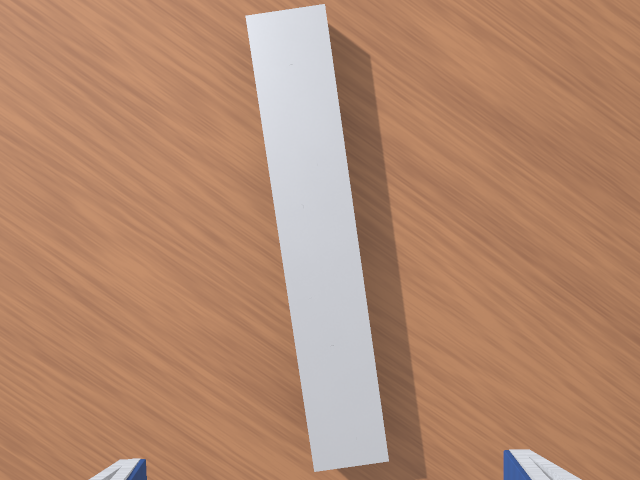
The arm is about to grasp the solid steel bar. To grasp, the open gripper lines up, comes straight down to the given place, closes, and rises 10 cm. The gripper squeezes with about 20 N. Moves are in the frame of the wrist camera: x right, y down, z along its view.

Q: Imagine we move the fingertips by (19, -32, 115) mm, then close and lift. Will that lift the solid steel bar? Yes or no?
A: No

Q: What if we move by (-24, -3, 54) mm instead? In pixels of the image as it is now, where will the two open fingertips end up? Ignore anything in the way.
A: (124, 382) and (351, 377)

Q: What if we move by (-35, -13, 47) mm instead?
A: (74, 354) and (313, 349)

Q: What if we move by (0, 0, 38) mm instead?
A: (196, 413) and (451, 407)

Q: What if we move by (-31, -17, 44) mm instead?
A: (87, 340) and (330, 334)
